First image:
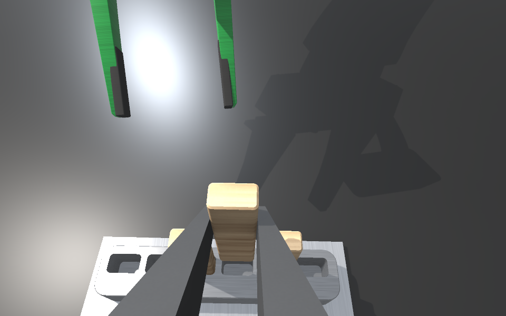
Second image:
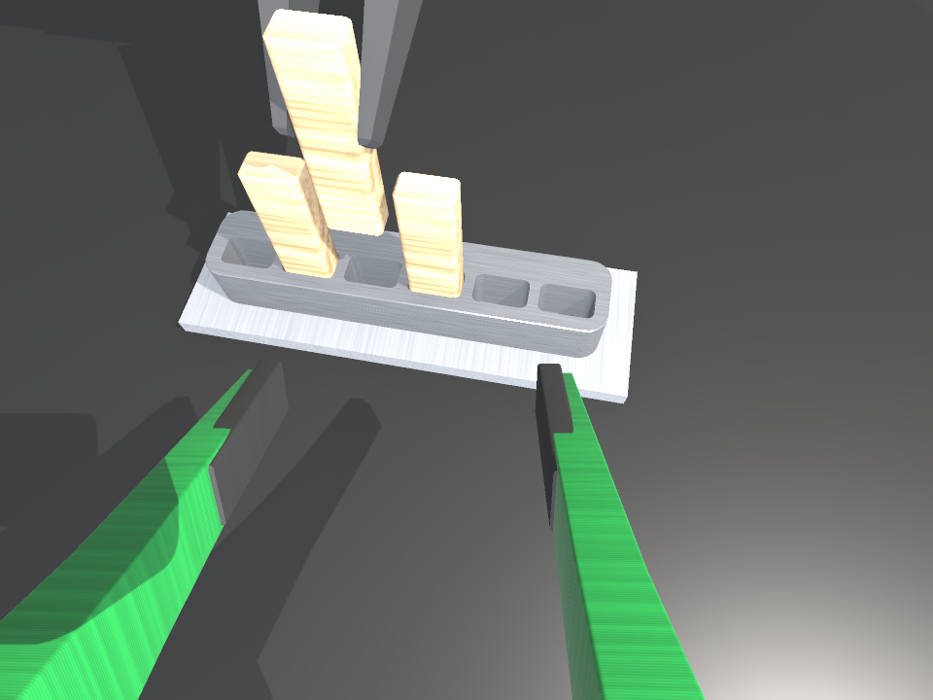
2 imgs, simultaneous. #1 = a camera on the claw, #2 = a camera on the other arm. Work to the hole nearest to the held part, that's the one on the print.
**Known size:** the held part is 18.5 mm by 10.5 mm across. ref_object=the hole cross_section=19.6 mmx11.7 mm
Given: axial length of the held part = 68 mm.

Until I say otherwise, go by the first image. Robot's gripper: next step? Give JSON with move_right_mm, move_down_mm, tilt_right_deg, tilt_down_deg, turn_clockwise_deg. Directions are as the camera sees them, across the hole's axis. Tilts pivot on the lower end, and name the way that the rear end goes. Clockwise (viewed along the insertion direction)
{"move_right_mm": -0.3, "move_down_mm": 0.1, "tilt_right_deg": 0, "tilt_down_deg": 0, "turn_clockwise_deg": 0}
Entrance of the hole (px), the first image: x=237, y=265
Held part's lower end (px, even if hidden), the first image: x=237, y=251
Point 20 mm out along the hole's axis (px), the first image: x=236, y=256
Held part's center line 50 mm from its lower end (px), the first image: x=234, y=215
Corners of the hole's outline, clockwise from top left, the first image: x=222, y=255, x=253, y=256, x=253, y=275, x=221, y=275
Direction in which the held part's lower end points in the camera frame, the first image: [-0.02, 0.56, 0.83]
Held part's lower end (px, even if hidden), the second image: x=358, y=220
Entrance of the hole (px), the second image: x=373, y=271
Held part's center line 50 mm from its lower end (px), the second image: x=324, y=92
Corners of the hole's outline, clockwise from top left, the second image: x=351, y=254, x=403, y=261, x=395, y=288, x=342, y=280
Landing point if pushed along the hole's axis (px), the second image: x=372, y=271
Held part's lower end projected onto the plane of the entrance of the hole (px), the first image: x=238, y=265
